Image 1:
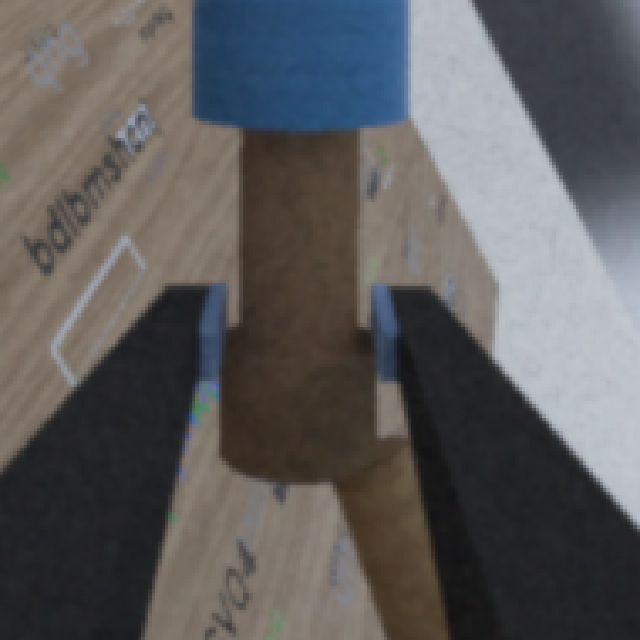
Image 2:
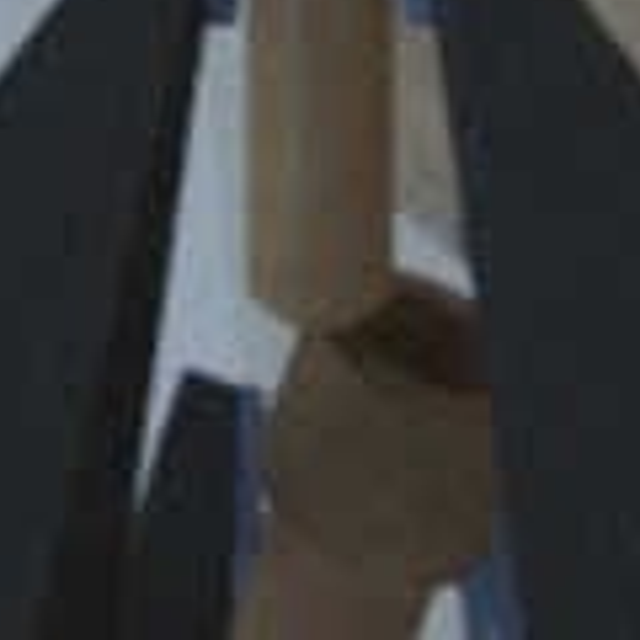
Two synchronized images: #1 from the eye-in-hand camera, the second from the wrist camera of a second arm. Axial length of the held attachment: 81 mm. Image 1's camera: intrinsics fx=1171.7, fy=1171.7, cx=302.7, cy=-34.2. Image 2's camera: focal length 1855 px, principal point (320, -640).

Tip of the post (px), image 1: (372, 453)
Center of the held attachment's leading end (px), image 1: (297, 450)
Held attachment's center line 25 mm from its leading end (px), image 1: (299, 257)
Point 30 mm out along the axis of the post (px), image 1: (296, 234)
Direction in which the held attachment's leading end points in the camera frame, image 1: [-0.01, 1.00, 0.00]
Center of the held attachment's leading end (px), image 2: (427, 338)
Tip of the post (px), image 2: (320, 299)
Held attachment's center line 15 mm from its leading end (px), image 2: (367, 502)
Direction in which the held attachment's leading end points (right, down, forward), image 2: [0.34, -0.94, -0.05]
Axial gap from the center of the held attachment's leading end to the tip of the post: 3.5 mm
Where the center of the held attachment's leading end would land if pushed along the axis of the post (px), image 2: (427, 298)
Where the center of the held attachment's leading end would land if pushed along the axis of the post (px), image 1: (306, 476)
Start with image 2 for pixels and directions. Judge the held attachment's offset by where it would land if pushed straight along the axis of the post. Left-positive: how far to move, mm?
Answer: 9.0 mm
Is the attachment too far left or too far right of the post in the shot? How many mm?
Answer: Right, 9.0 mm
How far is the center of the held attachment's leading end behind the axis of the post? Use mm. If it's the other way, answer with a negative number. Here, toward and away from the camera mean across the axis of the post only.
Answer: 0.4
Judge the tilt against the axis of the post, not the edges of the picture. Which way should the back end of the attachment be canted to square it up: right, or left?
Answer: It should be canted right.
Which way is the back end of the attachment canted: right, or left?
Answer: It's canted left.
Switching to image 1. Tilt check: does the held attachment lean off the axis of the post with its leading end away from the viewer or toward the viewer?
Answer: Away
